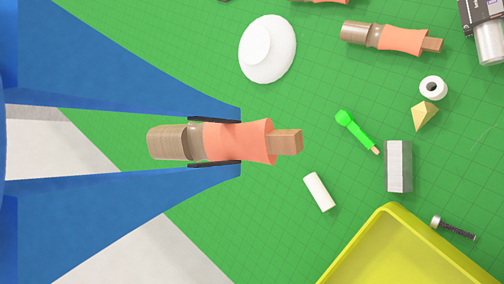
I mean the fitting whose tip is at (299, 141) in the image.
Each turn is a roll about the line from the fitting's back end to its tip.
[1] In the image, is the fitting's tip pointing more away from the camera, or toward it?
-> Toward
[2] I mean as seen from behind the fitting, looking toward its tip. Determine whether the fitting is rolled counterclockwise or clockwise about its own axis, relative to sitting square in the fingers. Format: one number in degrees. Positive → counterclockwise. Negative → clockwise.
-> -17
